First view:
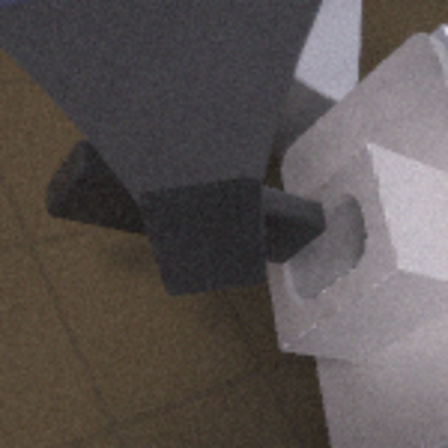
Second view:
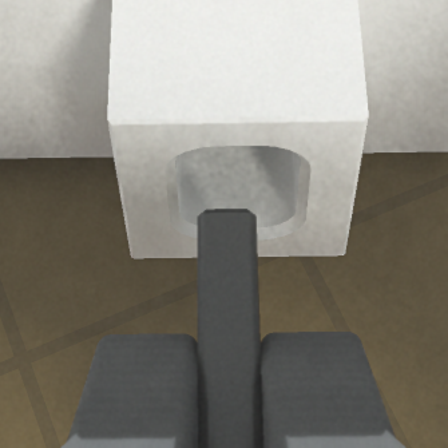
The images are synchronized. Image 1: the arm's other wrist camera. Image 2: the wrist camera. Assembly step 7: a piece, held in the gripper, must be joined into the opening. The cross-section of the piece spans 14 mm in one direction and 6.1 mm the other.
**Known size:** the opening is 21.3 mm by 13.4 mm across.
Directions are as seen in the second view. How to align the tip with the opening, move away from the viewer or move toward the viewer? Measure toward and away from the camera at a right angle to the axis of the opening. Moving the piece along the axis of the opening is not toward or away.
away
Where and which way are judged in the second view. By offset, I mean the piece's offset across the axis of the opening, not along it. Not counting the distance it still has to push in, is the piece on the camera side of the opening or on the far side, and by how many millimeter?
On the camera side, 1 mm.
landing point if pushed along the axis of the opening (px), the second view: x=226, y=191
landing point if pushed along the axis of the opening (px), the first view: x=325, y=240
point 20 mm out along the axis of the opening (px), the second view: x=242, y=377
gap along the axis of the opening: 5 mm
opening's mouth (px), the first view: x=322, y=249
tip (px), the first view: x=303, y=234
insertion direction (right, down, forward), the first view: [0.79, 0.11, 0.61]
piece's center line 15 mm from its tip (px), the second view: x=229, y=373
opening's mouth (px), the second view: x=237, y=196
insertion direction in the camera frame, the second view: [0.00, -0.81, 0.58]
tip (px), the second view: x=227, y=233
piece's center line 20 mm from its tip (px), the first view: x=208, y=211
